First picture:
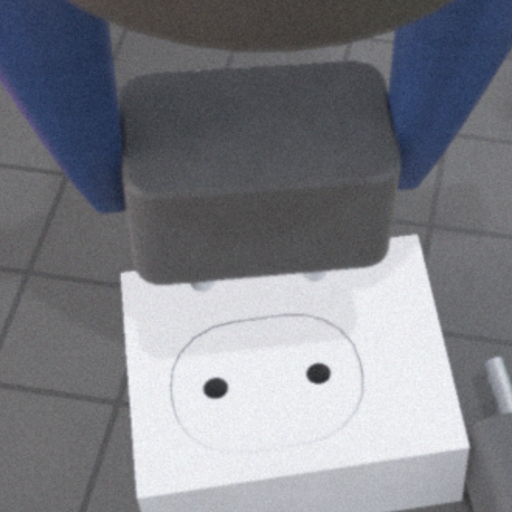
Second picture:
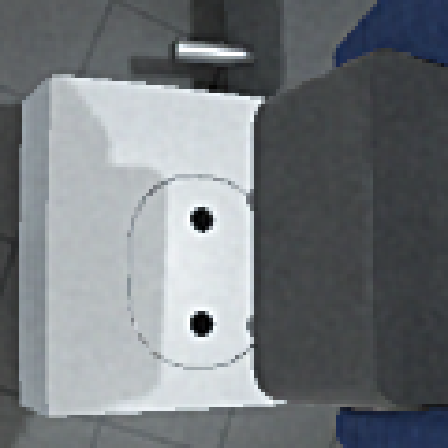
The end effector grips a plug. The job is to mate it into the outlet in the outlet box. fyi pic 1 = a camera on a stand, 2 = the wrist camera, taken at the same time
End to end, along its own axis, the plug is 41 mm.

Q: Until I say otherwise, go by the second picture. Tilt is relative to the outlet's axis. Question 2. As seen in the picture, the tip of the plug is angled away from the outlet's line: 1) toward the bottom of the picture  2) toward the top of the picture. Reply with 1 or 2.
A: 1
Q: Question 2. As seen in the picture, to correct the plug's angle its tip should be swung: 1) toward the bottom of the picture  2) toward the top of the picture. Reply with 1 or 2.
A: 2
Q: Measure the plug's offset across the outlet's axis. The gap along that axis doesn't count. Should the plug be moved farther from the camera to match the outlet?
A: Yes
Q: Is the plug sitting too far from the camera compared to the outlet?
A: No
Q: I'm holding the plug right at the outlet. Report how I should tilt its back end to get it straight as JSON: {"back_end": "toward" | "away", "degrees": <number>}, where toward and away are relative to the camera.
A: {"back_end": "toward", "degrees": 3}
